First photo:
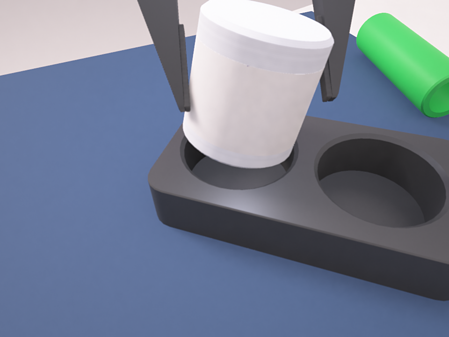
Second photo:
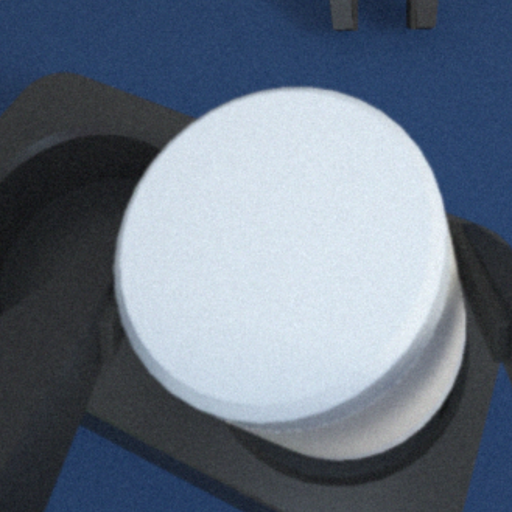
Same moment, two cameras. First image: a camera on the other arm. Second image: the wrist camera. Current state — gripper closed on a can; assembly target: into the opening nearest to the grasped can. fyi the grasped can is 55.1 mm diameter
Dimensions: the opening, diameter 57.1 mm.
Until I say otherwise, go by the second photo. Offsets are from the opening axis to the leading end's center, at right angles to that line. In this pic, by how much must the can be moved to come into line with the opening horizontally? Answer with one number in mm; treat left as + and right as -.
+1 mm
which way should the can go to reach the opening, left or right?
left
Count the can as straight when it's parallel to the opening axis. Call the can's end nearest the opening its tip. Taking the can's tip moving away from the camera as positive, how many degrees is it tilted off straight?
8°
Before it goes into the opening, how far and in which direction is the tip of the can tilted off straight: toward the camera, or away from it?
8° away from the camera
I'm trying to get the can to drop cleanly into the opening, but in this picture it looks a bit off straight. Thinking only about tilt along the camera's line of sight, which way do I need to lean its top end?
Away from the camera
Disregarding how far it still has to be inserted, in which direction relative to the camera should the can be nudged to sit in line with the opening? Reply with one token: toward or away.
toward
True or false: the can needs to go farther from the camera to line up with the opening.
False
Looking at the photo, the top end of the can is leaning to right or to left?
left
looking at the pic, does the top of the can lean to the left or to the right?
left
